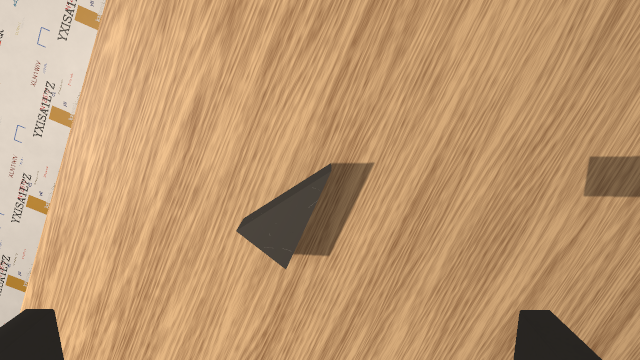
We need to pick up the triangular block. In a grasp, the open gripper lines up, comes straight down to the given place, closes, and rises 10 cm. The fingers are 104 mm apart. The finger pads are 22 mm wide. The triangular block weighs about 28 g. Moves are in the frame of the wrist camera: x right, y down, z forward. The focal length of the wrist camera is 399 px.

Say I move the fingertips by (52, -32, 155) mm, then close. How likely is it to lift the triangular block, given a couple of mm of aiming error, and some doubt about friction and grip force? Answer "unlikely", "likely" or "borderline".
unlikely

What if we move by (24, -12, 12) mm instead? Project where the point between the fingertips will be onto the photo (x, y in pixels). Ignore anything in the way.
(380, 285)
